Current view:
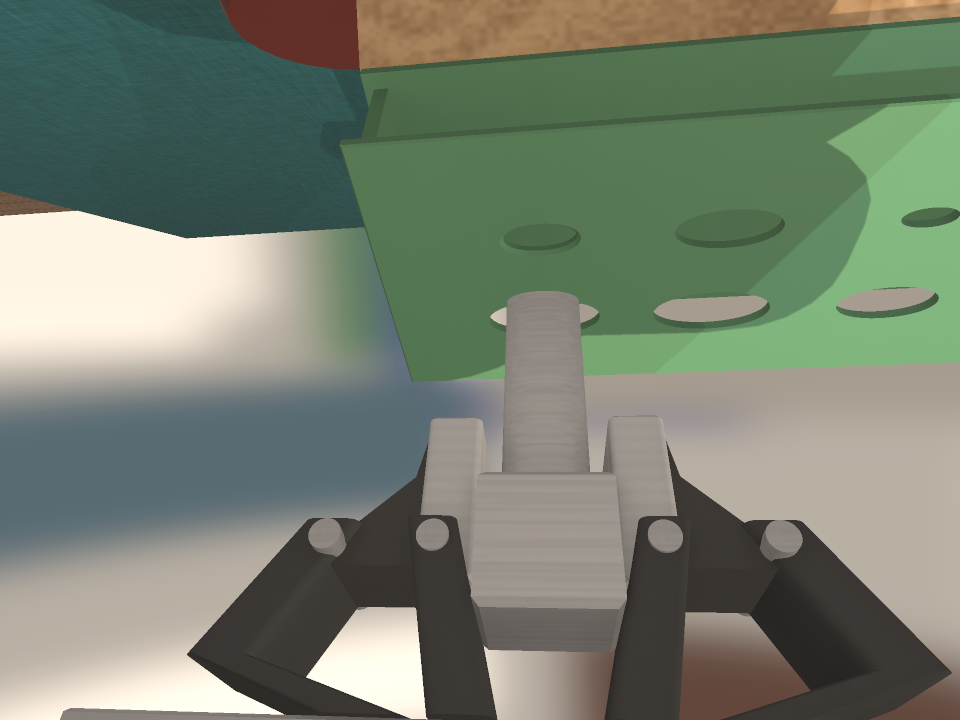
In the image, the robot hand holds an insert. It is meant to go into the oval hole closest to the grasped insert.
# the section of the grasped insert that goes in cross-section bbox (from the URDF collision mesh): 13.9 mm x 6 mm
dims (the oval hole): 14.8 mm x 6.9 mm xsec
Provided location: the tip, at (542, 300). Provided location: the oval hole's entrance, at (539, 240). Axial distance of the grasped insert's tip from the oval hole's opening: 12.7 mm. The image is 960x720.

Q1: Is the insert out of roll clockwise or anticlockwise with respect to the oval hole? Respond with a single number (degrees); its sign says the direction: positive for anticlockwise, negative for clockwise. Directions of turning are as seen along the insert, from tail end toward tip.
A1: -1
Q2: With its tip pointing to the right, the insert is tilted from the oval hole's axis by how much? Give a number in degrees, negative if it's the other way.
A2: 0
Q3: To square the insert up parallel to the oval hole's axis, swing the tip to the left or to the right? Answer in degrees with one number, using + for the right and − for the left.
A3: 0
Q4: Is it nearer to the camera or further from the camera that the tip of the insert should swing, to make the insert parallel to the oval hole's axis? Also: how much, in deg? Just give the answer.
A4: 1° nearer
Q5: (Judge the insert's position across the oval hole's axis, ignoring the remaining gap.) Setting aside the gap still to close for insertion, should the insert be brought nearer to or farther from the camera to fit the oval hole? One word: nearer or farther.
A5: nearer
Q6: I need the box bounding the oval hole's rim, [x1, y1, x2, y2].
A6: [503, 226, 576, 253]
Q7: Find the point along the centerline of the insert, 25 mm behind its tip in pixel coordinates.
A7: (544, 405)
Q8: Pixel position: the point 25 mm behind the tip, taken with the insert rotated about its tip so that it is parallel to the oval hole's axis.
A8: (545, 406)
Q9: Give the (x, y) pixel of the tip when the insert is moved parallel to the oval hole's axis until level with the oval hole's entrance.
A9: (541, 255)
